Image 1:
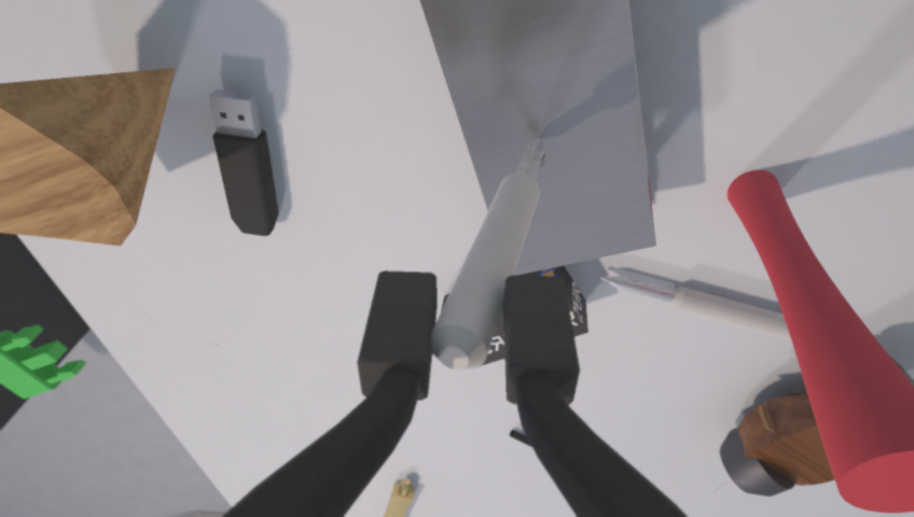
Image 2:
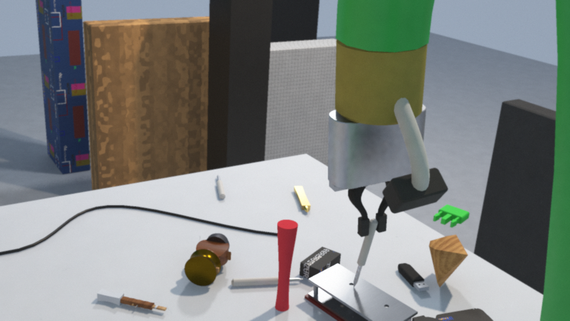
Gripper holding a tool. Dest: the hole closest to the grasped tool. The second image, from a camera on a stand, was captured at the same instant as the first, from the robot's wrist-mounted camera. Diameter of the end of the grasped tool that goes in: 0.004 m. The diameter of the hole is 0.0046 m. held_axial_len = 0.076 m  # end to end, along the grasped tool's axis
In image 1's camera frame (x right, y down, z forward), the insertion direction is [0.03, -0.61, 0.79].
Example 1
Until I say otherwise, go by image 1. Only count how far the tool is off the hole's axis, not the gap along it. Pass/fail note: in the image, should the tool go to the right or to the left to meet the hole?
To the left
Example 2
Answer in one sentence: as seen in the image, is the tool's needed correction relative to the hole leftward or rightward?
Its needed correction is leftward.
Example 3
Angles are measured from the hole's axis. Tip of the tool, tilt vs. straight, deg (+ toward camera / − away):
-6°
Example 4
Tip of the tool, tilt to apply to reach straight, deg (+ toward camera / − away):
6°
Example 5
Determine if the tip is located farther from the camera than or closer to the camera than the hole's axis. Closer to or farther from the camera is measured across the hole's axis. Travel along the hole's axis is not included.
Closer
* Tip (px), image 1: (540, 139)
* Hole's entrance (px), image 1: (536, 159)
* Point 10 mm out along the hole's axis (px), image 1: (539, 179)
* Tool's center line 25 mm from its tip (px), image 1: (521, 185)
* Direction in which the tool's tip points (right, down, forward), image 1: [0.26, -0.55, 0.79]
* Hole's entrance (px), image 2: (351, 284)
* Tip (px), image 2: (353, 287)
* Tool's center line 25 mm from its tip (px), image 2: (360, 265)
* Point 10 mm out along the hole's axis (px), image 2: (351, 275)
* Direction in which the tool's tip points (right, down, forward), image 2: [-0.22, 0.91, 0.37]
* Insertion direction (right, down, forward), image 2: [0.01, 0.91, 0.42]
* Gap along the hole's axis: 0 mm
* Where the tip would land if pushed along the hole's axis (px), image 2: (353, 287)
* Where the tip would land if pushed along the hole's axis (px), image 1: (540, 138)
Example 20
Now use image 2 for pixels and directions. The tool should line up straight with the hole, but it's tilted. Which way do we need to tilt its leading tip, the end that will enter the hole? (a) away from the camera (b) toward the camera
a
